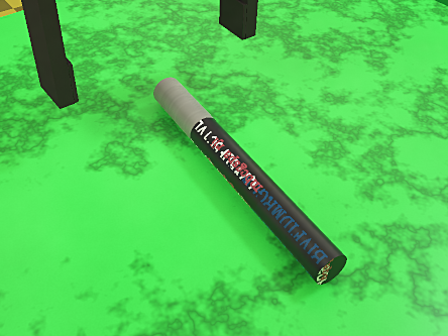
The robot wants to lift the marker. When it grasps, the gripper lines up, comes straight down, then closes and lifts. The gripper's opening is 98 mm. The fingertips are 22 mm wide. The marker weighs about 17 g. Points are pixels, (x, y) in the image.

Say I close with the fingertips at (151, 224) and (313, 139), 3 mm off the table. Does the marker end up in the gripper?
Yes.
